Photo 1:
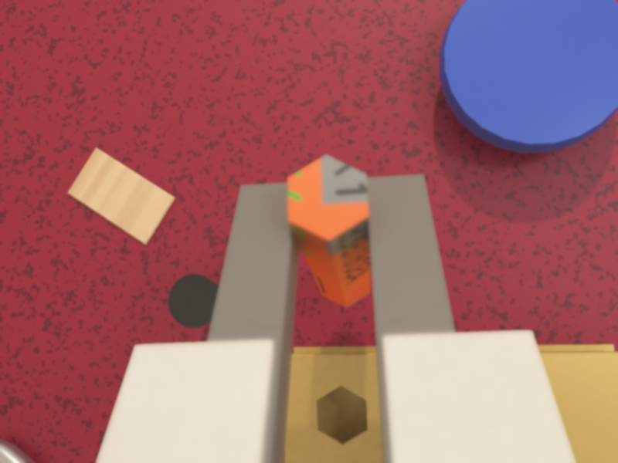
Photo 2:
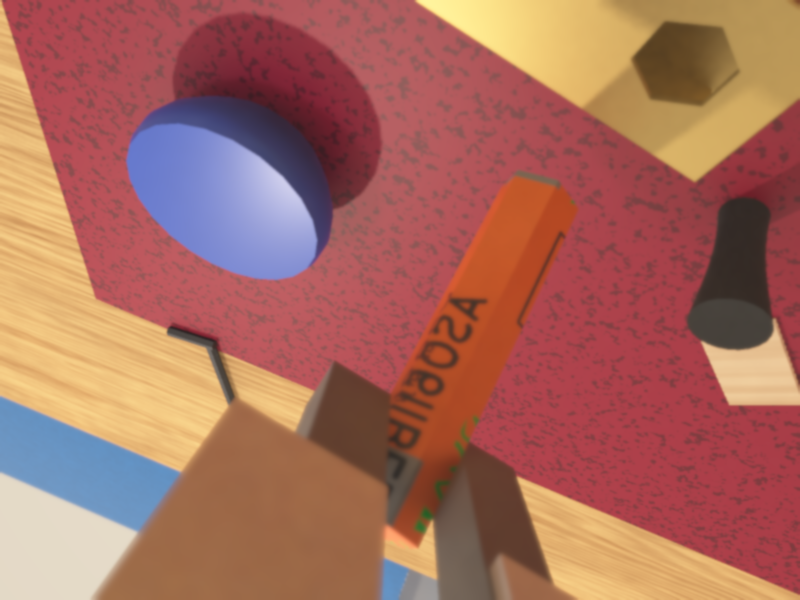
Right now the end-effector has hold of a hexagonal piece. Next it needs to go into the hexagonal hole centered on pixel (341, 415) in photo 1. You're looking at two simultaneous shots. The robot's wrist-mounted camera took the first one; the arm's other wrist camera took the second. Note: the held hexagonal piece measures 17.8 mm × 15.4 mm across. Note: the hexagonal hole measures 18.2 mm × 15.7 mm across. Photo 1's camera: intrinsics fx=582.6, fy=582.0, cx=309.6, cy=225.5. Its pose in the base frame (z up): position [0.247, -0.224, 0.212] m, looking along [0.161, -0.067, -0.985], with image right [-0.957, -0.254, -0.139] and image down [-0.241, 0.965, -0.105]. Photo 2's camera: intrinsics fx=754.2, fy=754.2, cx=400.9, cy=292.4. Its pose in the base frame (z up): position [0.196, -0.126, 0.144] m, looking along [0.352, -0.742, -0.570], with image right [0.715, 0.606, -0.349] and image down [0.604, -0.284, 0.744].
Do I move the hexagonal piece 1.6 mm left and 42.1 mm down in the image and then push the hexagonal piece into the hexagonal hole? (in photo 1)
No. Swing the hexagonal piece's back end 11.5° down in the image, pivoting on its tip. Then make that move, and slide it straight in.
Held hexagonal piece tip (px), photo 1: [345, 280]
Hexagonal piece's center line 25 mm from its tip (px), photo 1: [341, 261]
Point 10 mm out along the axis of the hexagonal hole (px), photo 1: [339, 422]
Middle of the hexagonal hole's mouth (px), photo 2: [684, 65]
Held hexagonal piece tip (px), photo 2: [539, 198]
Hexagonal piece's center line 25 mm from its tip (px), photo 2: [492, 290]
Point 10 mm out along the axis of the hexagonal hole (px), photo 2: [676, 100]
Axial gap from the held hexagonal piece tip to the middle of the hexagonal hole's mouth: 1.9 mm
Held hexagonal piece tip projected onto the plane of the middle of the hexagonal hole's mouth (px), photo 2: [541, 192]
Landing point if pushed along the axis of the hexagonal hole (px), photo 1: [345, 280]
